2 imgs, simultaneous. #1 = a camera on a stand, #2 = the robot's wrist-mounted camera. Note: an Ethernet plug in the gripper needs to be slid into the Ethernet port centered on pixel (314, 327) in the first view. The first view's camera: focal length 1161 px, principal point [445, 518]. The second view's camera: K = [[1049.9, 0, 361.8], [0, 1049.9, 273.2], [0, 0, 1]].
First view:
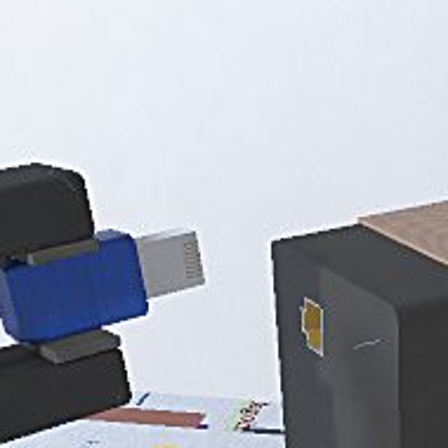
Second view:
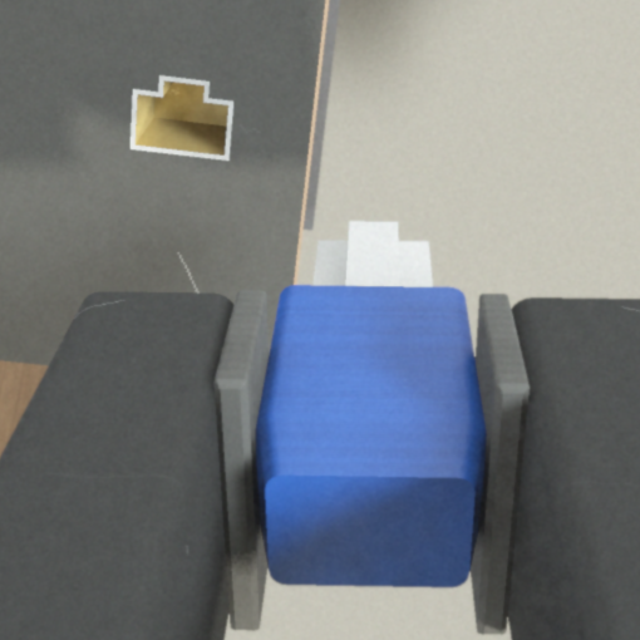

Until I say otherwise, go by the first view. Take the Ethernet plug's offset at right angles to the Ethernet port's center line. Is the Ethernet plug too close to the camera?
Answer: Yes.

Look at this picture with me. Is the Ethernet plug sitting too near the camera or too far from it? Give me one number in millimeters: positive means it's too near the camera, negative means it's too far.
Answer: +13.7 mm

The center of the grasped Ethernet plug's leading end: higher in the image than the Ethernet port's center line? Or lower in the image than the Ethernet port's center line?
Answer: higher

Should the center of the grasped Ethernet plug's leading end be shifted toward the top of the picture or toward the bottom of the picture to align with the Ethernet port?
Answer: down

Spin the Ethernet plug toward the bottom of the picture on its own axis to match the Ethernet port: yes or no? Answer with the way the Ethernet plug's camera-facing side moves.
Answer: yes

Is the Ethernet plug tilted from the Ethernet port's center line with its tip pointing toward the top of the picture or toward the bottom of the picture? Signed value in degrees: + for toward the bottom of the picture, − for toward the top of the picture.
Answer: -3

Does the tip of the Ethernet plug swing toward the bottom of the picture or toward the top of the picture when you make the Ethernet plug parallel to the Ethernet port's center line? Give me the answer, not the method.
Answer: down

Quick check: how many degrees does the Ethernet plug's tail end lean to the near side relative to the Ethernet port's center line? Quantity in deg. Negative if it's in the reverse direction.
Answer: +4

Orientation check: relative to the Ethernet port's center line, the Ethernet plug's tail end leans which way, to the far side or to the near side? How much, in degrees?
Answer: near side, 4 deg
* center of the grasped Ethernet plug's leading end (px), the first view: [193, 255]
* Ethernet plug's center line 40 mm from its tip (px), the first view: [16, 300]
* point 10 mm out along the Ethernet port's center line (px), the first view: [278, 335]
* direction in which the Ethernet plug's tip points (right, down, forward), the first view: [0.77, -0.34, 0.54]
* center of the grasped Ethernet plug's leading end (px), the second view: [373, 267]
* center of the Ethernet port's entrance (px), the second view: [181, 125]
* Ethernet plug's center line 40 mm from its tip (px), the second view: [369, 511]
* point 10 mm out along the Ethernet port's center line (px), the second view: [169, 145]
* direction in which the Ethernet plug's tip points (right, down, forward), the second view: [0.02, -0.45, 0.89]
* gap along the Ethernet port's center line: 31.2 mm
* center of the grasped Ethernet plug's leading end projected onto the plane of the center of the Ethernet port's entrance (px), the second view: [367, 180]
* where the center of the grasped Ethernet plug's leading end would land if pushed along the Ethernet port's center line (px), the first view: [318, 230]
